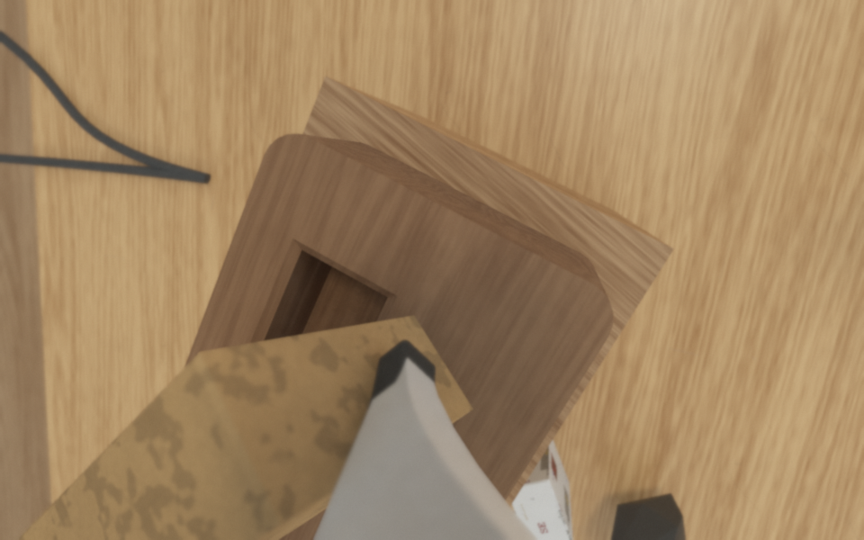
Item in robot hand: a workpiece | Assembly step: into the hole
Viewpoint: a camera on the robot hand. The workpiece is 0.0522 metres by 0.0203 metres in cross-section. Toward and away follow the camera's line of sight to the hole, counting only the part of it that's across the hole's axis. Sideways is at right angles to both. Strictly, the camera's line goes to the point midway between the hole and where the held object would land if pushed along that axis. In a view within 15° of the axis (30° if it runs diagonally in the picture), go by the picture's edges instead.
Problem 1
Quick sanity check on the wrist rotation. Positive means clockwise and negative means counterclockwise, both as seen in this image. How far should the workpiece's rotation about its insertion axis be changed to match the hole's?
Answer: -23°
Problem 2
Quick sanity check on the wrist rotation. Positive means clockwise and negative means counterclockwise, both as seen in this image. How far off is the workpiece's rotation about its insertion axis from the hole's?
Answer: 23°
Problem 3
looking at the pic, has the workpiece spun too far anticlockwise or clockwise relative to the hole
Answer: clockwise
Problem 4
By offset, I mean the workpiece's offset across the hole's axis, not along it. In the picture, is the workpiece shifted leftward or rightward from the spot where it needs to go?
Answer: It's shifted rightward.
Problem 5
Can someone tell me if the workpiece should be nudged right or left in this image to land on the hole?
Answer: It should be nudged left.
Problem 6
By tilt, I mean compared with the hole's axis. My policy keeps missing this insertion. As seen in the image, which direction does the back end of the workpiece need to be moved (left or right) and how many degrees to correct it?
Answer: Right, 18 degrees
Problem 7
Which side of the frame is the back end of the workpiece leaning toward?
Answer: Left
